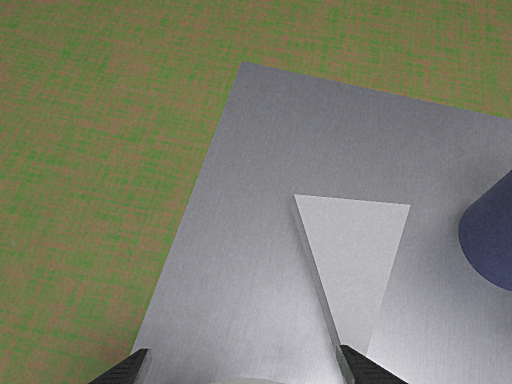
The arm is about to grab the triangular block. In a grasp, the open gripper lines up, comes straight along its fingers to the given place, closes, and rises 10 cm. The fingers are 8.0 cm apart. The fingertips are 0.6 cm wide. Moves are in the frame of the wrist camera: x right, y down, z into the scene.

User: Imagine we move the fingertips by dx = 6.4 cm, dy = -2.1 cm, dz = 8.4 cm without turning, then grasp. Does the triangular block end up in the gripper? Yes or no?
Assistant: Yes

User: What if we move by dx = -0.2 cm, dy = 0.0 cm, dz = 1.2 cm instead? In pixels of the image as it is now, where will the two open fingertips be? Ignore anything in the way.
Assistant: (154, 344) and (326, 341)
